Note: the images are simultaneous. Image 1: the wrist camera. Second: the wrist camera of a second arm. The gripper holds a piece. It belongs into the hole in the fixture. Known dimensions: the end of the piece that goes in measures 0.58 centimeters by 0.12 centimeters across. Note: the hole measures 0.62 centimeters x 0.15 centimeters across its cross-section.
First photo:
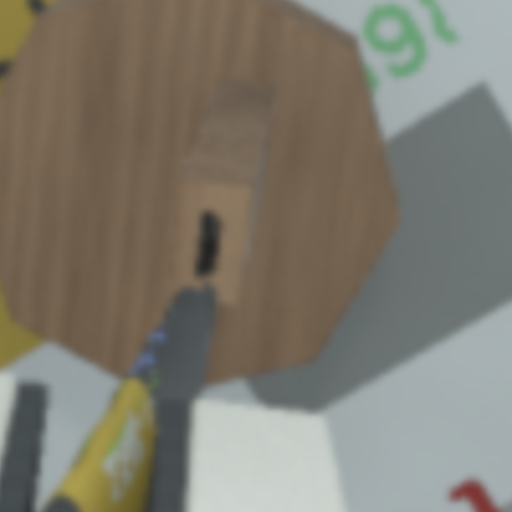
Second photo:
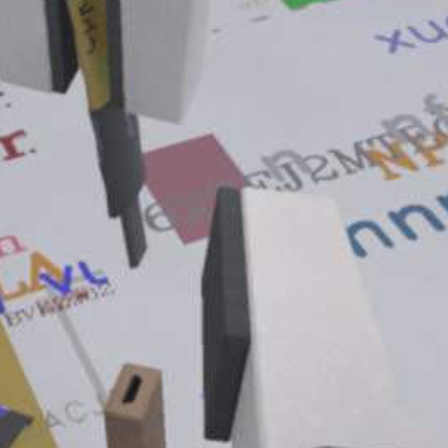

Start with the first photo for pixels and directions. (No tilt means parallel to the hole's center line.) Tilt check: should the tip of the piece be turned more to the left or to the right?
left
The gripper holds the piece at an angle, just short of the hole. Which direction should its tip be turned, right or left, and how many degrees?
Left, 4.9 degrees
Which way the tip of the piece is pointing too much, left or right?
It points too much to the right.
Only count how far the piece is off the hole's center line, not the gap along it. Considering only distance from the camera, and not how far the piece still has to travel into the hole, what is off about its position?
It is too close to the camera
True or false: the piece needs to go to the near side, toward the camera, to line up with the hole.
False
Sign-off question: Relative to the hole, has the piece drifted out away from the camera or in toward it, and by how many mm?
In toward the camera, 3 mm
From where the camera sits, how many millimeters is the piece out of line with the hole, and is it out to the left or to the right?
2 mm, to the right
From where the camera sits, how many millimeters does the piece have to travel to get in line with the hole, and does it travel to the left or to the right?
2 mm, to the left
